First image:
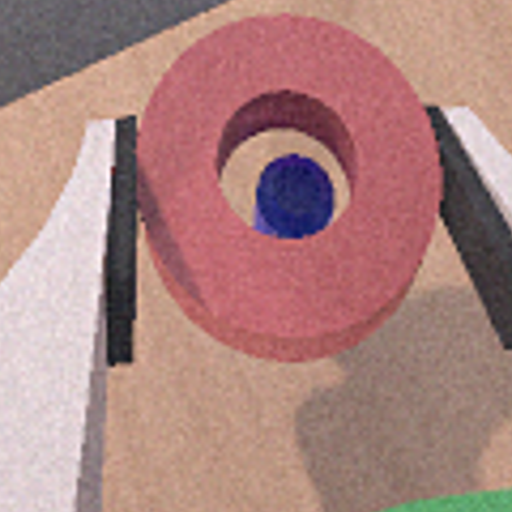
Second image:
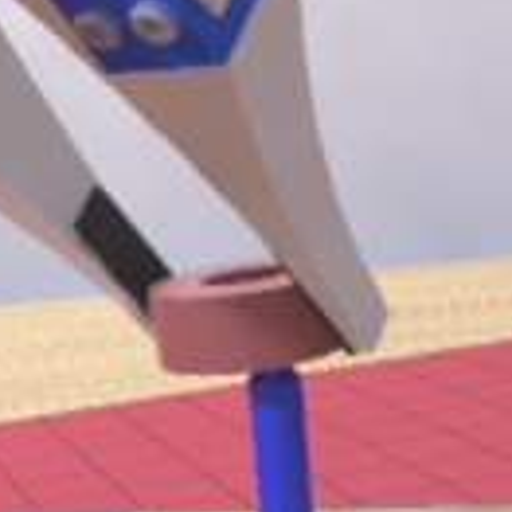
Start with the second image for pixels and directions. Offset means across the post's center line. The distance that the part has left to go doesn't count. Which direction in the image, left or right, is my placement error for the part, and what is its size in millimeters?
Left, 2 mm
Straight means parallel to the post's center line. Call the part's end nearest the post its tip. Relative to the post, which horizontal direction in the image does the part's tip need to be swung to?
Left
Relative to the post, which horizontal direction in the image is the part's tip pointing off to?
Right
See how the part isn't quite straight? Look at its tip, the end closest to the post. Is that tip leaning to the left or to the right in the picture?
Right
